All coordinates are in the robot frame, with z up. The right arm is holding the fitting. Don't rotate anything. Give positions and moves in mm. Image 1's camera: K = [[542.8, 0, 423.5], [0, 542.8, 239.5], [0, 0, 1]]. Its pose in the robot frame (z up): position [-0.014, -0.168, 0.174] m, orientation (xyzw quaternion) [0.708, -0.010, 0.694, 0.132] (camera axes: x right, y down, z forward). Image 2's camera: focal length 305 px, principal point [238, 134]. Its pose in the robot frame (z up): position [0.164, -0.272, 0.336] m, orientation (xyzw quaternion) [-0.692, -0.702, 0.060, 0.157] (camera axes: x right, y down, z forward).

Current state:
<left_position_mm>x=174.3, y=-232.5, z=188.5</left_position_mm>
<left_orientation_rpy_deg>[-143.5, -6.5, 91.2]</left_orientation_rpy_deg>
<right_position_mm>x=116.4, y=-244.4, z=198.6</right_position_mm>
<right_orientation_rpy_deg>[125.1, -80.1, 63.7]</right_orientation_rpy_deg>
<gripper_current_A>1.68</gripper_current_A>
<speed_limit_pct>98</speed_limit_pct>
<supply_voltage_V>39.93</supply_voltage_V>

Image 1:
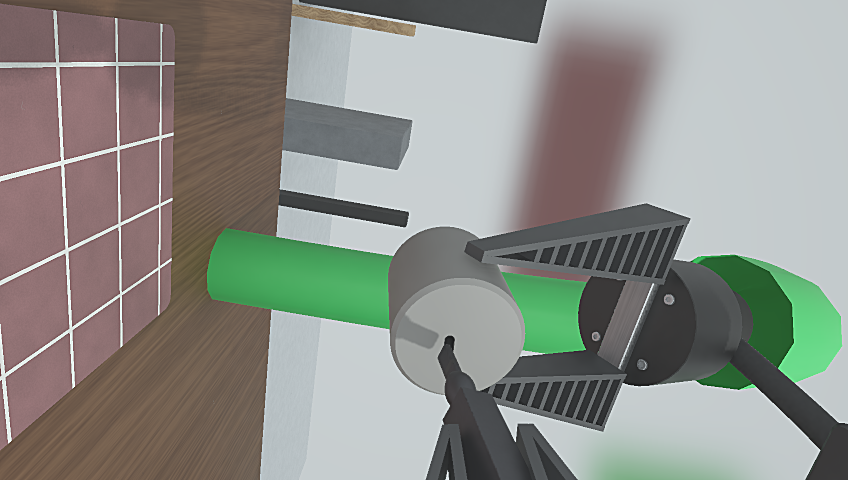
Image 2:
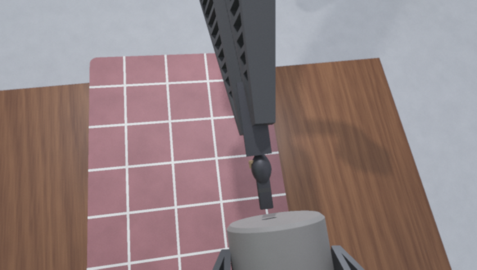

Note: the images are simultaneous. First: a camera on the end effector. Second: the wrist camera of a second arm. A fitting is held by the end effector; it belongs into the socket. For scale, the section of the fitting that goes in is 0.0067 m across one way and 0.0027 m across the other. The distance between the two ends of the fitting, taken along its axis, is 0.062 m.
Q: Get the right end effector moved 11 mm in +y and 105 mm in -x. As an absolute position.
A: x=11.4, y=-233.4, z=198.6
